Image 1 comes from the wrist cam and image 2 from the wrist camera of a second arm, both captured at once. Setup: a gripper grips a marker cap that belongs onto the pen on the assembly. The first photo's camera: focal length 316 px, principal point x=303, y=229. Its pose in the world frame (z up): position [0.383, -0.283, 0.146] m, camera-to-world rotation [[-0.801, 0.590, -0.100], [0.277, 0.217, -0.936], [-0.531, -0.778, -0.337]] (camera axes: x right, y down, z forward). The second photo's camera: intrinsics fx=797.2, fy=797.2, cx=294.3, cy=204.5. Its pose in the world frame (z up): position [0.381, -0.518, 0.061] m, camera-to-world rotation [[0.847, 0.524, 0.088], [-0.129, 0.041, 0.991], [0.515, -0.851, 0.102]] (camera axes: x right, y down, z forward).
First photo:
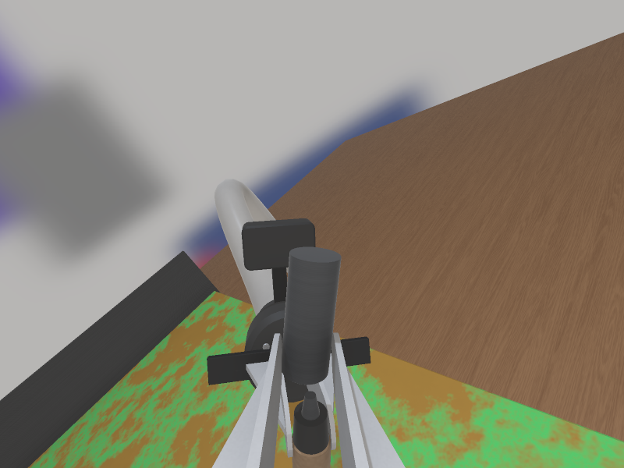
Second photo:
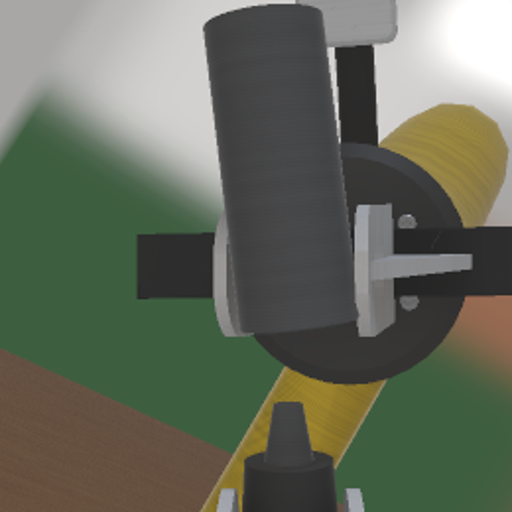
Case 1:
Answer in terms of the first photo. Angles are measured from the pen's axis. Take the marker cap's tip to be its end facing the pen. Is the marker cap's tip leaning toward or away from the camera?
It's leaning toward the camera.
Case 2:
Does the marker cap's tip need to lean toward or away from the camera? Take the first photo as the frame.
It needs to lean away from the camera.
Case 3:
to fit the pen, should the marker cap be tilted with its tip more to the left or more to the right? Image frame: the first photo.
right
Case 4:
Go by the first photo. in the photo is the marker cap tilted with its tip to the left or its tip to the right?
left
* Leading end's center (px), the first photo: x=304, y=368
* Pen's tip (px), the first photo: x=310, y=395
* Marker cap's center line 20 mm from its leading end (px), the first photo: x=308, y=324
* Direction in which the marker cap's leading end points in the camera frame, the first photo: [-0.08, 0.97, 0.21]
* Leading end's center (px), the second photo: x=300, y=323
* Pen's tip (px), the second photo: x=288, y=404
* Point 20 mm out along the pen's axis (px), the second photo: x=285, y=278
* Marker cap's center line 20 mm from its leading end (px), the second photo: x=284, y=199
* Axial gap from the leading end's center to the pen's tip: 12.7 mm
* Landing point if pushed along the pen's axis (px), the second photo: x=301, y=404
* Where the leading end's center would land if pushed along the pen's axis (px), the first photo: x=305, y=394
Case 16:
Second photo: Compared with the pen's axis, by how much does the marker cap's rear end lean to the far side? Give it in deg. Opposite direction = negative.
-1.2
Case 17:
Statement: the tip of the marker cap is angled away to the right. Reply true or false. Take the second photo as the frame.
true
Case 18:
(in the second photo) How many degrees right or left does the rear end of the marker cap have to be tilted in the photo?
6.0° right.
